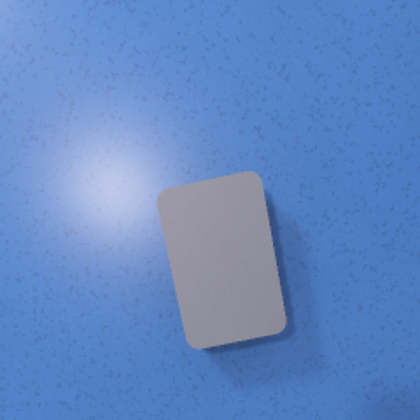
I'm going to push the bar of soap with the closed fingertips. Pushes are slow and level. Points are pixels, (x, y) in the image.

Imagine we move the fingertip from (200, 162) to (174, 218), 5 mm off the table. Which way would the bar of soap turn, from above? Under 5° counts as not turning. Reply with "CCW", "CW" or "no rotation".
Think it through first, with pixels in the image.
In the image, it goes mostly down.
The center of mass is at (222, 263).
The push's line passes left of the center of mass.
Pushing down, left of the center of mass, turns it counterclockwise.
Answer: CCW
